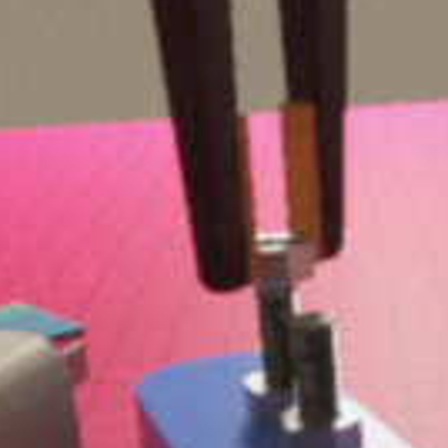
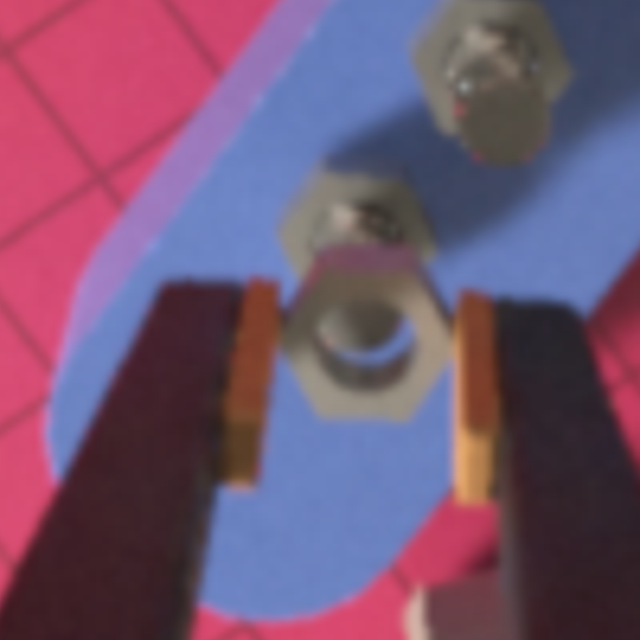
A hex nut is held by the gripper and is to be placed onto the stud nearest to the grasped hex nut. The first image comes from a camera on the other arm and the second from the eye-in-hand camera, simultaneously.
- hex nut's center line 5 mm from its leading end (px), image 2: [366, 345]
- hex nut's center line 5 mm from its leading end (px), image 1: [271, 242]
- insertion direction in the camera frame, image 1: [0.06, 0.93, 0.37]
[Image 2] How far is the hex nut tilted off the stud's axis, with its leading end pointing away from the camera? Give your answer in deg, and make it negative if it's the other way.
-1
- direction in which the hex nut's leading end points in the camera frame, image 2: [0.03, -0.23, 0.97]
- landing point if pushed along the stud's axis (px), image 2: [367, 307]
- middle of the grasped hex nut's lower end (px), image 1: [274, 279]
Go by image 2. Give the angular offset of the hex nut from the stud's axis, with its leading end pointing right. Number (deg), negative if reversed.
2
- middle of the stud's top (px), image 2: [360, 313]
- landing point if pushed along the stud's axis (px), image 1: [275, 289]
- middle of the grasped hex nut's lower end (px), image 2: [368, 314]
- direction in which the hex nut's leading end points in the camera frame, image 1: [0.05, 0.94, 0.33]
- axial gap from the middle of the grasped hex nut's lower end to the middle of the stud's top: 1.4 mm
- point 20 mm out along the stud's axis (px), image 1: [261, 138]
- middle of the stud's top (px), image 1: [274, 288]
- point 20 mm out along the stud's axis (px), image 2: [366, 440]
